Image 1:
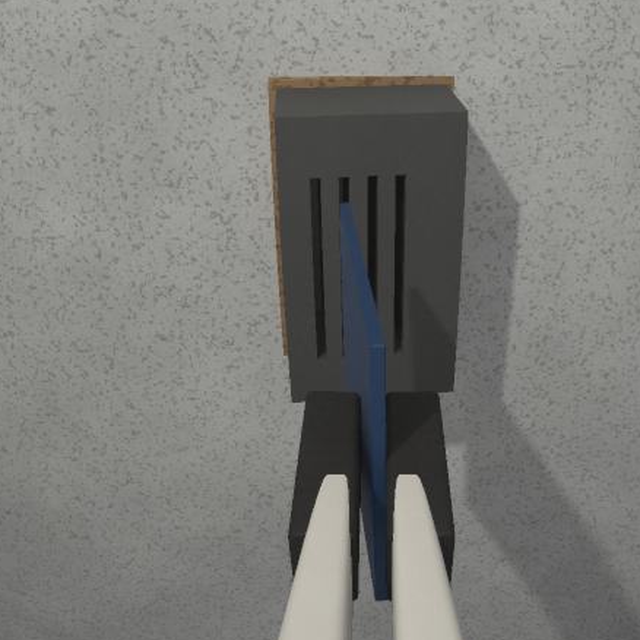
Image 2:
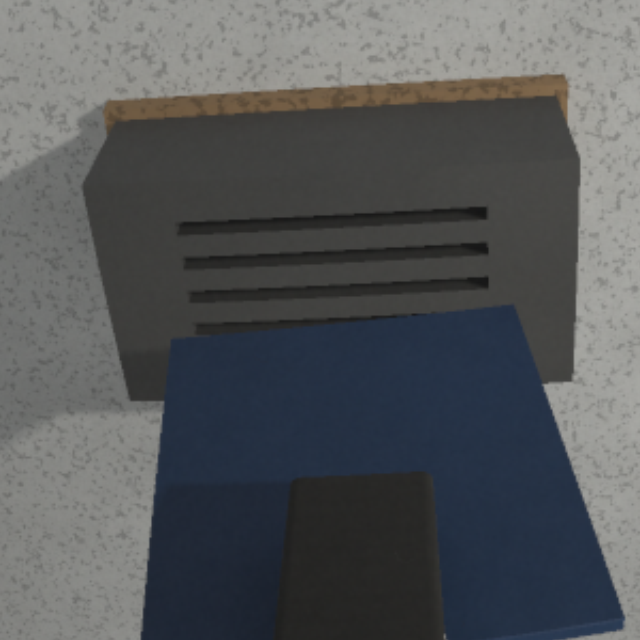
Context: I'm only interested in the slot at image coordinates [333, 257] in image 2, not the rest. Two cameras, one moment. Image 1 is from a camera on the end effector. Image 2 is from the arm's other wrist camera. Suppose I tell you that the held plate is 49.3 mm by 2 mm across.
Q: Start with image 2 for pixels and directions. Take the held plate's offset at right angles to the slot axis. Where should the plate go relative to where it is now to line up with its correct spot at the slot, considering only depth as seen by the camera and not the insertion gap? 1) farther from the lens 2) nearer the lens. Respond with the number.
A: 1
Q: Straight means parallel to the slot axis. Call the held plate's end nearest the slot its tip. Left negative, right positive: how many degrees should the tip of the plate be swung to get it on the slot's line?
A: 5°
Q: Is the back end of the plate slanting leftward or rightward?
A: It slants rightward.
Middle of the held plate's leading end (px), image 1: [347, 312]
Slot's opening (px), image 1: [345, 273]
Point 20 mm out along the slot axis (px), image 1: [352, 317]
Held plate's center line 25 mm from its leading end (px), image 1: [357, 372]
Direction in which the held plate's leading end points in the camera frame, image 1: [-0.13, -0.24, 0.96]
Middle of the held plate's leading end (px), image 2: [343, 327]
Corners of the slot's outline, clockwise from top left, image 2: [180, 257], [487, 242], [488, 254], [182, 270]
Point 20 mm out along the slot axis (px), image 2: [328, 329]
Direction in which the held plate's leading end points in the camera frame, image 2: [-0.10, -0.42, 0.90]
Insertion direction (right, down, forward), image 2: [-0.01, -0.42, 0.91]
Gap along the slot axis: 21.7 mm
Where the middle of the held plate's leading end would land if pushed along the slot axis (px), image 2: [347, 249]
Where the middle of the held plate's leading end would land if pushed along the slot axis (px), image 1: [340, 264]
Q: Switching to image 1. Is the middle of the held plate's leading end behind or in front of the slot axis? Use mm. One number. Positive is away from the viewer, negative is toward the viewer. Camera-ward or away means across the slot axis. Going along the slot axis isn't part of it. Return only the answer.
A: -2.5
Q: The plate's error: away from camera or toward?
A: Toward the camera.
